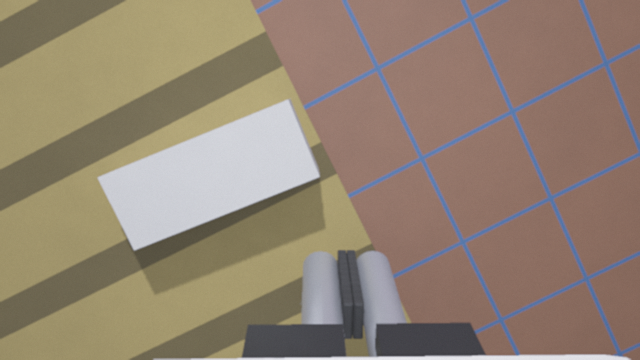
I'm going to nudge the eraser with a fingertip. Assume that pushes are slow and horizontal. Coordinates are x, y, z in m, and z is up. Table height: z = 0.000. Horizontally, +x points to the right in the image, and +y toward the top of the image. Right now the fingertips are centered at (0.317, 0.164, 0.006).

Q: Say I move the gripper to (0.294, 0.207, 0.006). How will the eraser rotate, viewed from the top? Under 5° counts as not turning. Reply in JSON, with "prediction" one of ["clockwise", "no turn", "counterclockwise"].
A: {"prediction": "counterclockwise"}

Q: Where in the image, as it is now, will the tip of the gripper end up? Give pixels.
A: (265, 121)

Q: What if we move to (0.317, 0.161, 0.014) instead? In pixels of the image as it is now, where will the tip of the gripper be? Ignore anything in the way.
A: (347, 283)

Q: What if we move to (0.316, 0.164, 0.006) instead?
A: (341, 264)
